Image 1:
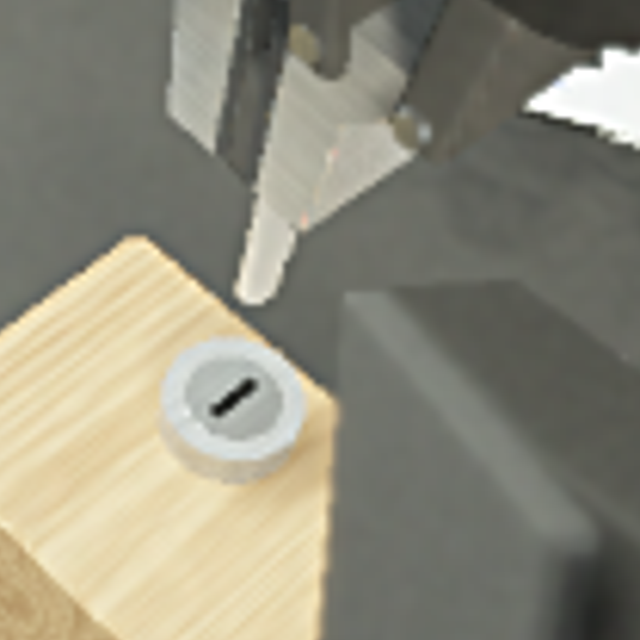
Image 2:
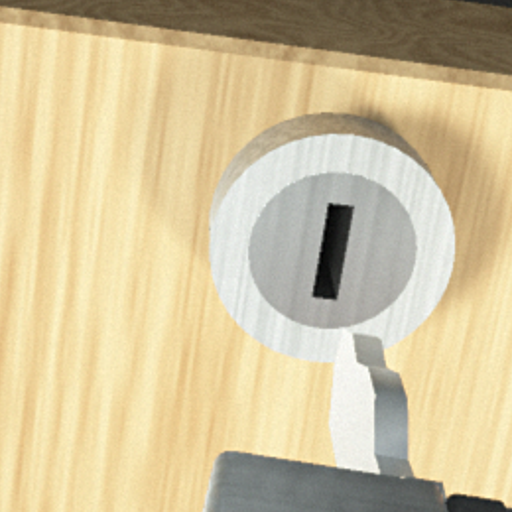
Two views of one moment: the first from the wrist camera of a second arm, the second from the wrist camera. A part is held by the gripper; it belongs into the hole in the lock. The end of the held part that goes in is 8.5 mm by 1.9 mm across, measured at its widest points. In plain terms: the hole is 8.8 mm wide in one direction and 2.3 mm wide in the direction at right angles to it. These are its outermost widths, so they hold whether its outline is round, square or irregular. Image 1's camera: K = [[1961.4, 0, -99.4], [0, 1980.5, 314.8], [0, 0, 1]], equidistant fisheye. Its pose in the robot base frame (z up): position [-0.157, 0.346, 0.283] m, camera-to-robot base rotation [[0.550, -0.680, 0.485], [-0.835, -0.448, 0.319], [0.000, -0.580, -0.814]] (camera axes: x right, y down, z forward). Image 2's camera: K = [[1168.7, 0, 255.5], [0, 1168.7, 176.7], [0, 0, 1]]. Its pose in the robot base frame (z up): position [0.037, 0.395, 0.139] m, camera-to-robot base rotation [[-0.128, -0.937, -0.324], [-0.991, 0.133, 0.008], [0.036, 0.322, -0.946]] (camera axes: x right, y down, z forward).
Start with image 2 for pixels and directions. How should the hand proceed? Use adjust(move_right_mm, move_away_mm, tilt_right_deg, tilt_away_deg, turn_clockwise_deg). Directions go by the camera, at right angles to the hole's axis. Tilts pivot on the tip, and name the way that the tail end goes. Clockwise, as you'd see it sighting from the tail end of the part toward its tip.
adjust(0.3, 2.3, 0, 0, -3)
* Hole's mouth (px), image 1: (234, 397)
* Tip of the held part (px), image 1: (260, 295)
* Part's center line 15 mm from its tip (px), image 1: (276, 227)
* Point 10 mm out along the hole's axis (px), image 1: (244, 358)
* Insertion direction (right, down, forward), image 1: [0.00, 0.58, 0.81]
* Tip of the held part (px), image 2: (352, 348)
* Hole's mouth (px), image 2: (332, 252)
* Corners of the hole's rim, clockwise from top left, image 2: (328, 202), (354, 205), (337, 300), (311, 297)
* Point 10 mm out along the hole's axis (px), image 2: (345, 301)
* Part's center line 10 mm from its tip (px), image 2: (372, 426)
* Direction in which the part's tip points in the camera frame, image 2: [-0.04, -0.32, 0.95]
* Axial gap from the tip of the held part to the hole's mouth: 21.9 mm
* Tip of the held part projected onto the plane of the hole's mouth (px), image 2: (323, 229)
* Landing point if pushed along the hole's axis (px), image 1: (237, 385)
